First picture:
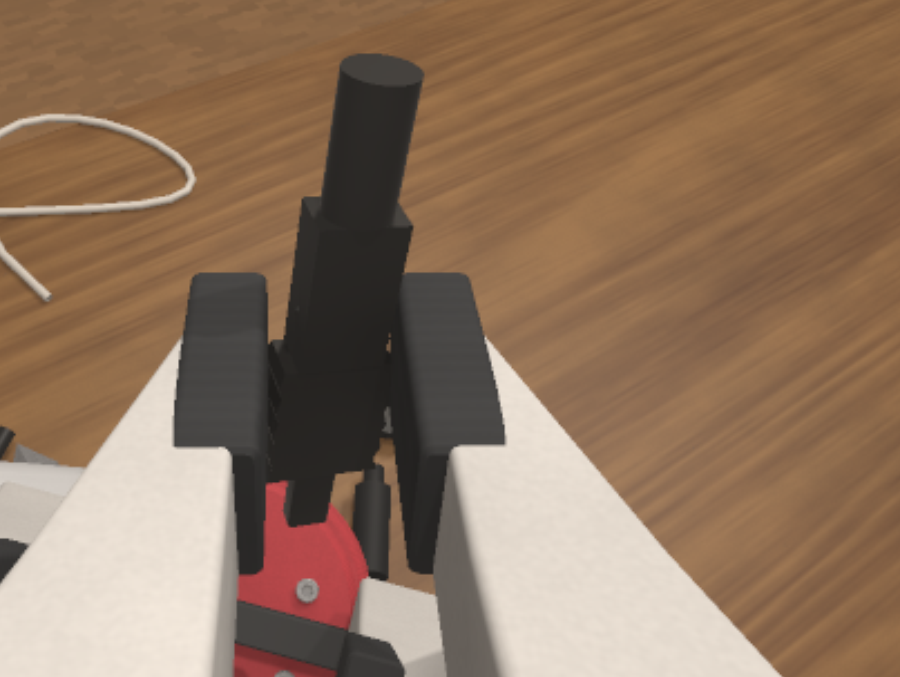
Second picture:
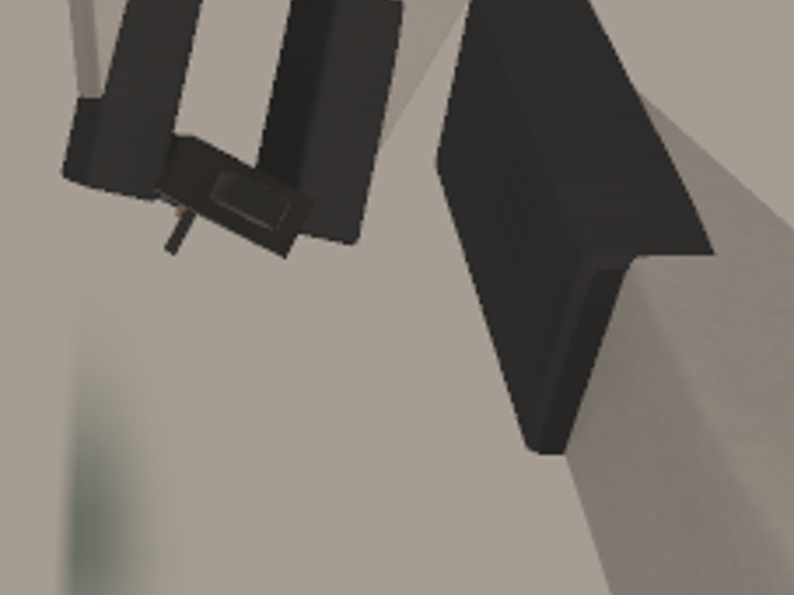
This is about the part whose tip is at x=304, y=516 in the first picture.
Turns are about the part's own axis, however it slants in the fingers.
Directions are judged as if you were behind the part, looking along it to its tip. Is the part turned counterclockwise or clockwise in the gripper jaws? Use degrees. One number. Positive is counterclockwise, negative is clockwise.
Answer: 15
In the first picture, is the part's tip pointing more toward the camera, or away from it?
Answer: away
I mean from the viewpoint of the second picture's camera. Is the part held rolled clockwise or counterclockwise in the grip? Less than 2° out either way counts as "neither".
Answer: clockwise
